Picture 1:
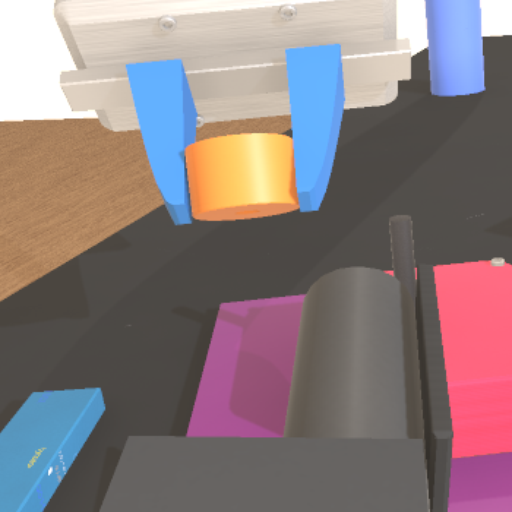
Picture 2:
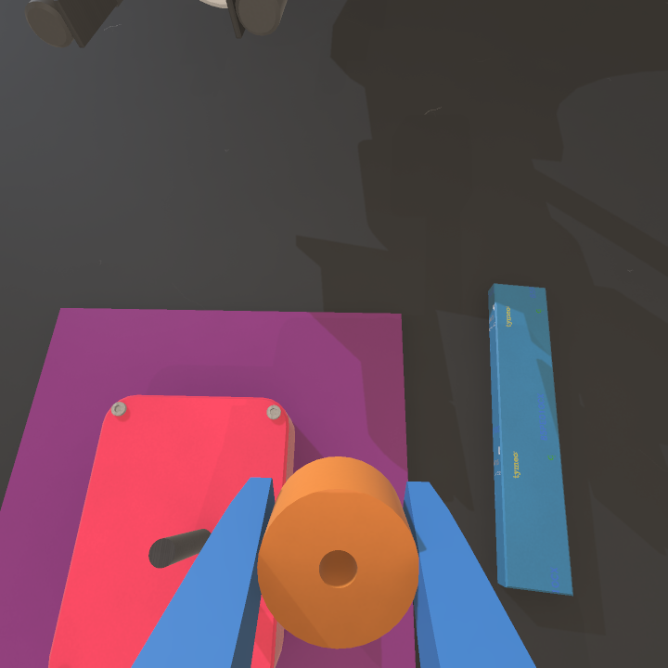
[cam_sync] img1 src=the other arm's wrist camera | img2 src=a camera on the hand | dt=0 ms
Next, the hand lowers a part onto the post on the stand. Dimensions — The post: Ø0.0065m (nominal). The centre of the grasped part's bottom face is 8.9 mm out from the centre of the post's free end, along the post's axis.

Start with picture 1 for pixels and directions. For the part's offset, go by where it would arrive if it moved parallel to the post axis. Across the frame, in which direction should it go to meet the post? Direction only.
right
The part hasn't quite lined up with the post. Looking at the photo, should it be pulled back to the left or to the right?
It should be pulled back to the right.
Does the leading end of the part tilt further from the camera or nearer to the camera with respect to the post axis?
Nearer
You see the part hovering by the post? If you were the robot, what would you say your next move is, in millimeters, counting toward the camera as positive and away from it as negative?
-7.9 mm
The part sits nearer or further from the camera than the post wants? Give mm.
Nearer, 7.9 mm.
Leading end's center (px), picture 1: [247, 212]
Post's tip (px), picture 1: [400, 218]
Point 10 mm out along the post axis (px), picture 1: [397, 185]
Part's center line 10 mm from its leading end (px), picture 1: [243, 176]
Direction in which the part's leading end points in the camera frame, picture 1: [0.12, 0.99, -0.02]
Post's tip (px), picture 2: [162, 553]
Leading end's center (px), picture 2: [337, 520]
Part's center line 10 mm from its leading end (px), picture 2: [338, 544]
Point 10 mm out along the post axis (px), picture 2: [143, 558]
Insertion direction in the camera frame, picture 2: [0.01, 0.37, 0.93]
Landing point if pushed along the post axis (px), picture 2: [337, 518]
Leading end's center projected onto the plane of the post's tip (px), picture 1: [251, 242]
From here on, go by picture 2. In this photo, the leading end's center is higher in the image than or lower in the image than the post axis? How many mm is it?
7.7 mm higher
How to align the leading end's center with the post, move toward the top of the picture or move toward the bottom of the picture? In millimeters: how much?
7.7 mm down
